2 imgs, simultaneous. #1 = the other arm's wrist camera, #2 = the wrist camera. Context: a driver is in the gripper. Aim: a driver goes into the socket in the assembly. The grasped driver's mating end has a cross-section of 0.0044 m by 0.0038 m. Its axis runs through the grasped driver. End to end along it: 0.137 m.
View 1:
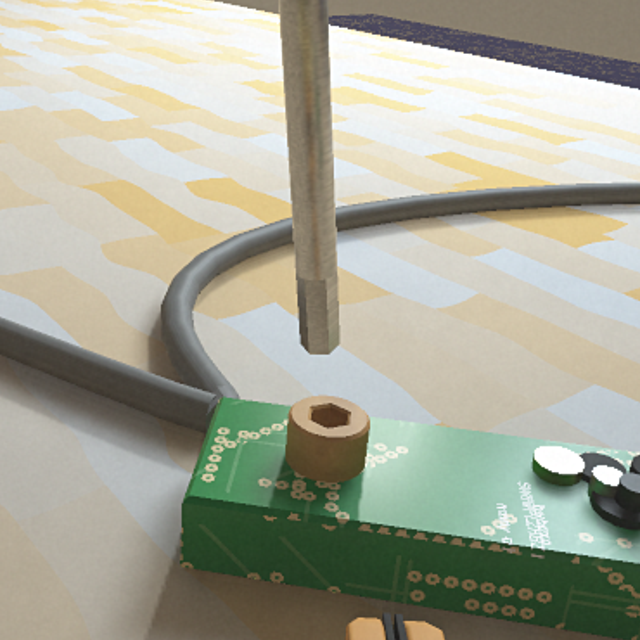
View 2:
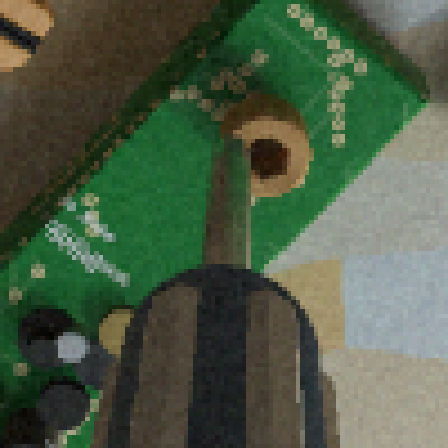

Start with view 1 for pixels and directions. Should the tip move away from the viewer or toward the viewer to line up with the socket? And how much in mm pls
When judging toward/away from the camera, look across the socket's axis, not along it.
away, 7.6 mm
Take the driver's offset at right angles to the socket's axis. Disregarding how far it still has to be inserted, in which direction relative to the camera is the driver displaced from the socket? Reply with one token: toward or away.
toward
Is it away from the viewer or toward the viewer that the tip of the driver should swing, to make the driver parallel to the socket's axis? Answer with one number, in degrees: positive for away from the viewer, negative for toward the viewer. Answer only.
-9
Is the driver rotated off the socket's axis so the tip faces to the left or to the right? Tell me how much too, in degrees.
right, 7 deg
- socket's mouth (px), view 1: [329, 415]
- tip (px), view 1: [320, 345]
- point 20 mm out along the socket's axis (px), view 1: [344, 268]
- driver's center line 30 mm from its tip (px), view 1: [307, 89]
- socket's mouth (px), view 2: [266, 157]
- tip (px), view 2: [230, 153]
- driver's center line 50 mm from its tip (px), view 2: [224, 272]
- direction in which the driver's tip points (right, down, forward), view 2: [0.05, -0.11, 0.99]
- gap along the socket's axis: 13.6 mm
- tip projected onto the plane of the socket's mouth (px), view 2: [226, 105]
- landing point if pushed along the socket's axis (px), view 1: [310, 448]
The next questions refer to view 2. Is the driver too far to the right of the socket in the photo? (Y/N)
N
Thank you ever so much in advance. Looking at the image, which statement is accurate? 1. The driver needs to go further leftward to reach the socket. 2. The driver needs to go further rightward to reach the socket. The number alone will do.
2
